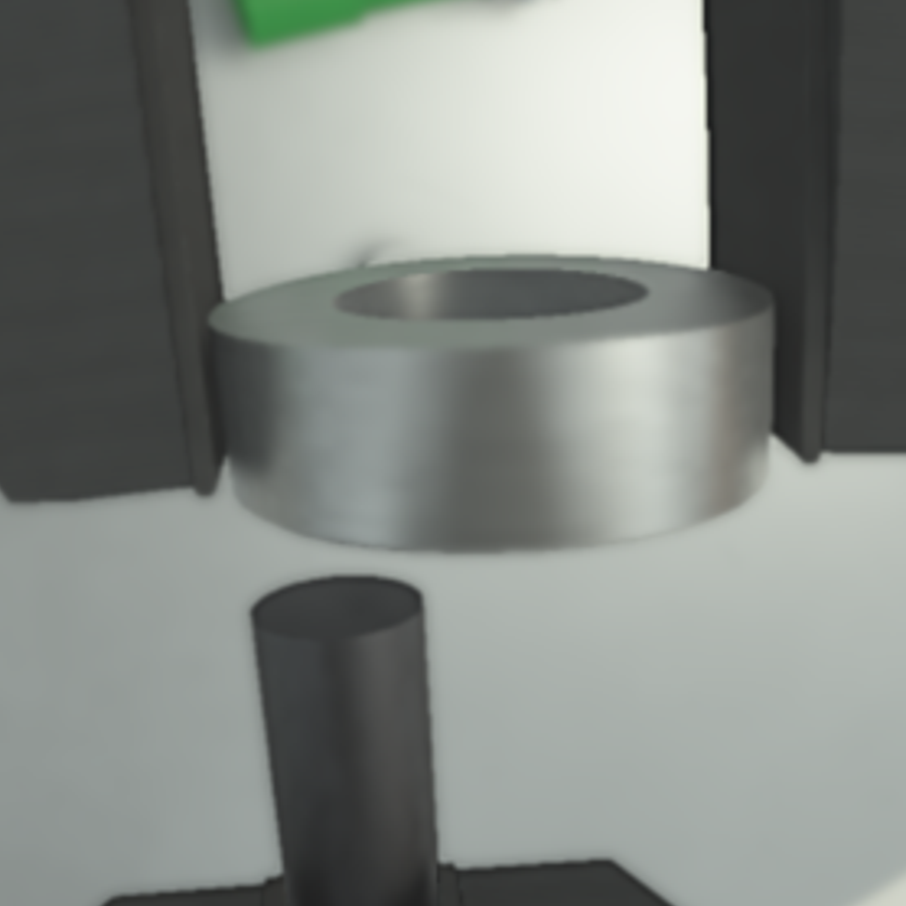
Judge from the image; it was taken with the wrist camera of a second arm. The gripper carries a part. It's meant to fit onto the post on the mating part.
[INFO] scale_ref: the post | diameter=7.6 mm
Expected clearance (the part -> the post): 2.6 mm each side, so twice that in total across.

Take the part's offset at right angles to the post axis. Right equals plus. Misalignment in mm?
7.2 mm
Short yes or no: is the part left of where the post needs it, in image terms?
No
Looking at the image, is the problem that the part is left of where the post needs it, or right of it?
It's right of it.
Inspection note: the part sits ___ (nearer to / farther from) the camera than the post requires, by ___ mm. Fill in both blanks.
Farther from, 1.3 mm
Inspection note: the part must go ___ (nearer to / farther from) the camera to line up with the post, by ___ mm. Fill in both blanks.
Nearer to, 1.3 mm
